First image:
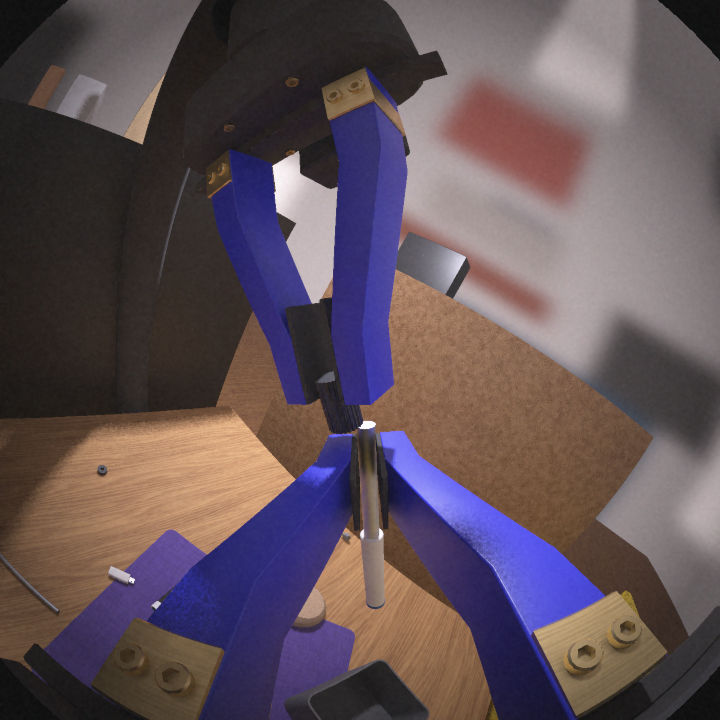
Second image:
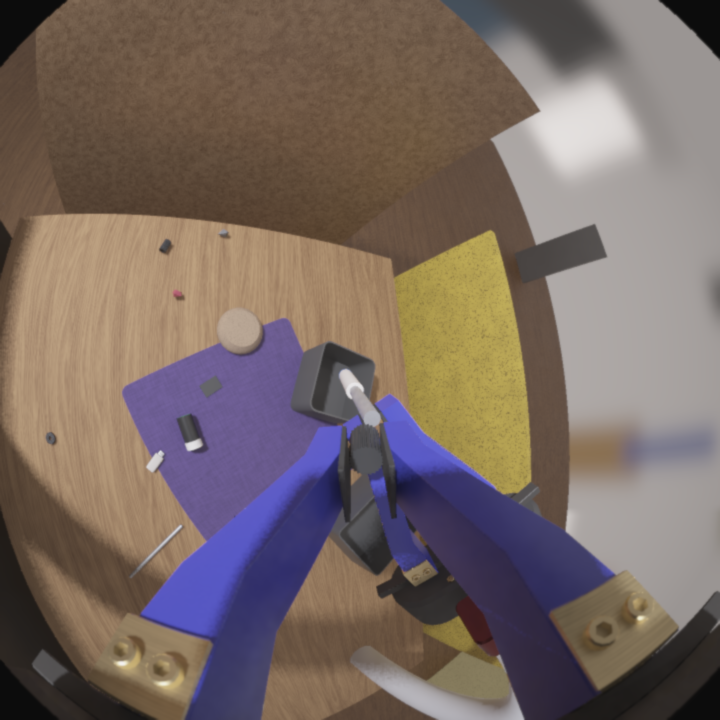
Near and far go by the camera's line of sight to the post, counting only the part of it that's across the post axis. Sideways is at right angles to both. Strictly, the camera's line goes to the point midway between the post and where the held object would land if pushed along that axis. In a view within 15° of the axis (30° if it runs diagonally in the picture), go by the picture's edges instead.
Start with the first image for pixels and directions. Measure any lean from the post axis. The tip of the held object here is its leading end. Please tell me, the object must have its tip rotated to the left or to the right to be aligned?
To the left.

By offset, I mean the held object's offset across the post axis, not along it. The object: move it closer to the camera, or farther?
Farther

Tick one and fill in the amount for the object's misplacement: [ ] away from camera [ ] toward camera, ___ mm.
Toward camera, 4.4 mm

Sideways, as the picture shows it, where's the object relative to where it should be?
Too far left

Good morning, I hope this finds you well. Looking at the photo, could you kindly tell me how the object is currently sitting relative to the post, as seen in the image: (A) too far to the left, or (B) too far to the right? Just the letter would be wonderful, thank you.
A

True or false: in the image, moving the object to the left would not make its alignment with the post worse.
False

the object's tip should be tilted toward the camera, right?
yes

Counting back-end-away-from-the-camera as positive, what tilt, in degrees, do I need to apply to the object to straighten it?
2 degrees
